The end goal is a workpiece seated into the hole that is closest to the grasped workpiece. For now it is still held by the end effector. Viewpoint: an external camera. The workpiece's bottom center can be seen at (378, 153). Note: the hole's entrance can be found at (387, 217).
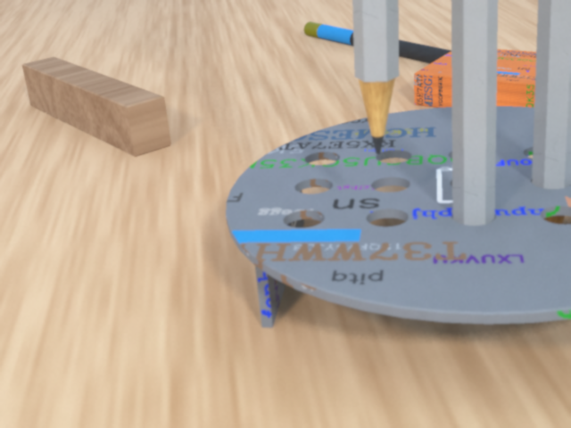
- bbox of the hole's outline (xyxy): [366, 208, 408, 226]
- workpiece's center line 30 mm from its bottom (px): (376, 34)
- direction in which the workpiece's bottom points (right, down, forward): [0.06, 0.91, 0.41]
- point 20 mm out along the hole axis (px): (384, 146)
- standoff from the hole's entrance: 20 mm
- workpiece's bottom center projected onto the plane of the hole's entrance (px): (381, 223)
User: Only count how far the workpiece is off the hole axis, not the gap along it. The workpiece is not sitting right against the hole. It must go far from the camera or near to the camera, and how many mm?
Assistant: Far from the camera, by 4 mm.
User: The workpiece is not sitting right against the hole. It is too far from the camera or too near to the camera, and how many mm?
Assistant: Too near to the camera, by 4 mm.
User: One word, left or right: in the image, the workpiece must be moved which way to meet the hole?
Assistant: right
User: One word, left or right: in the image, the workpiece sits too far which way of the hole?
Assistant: left
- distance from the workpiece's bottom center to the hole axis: 4 mm
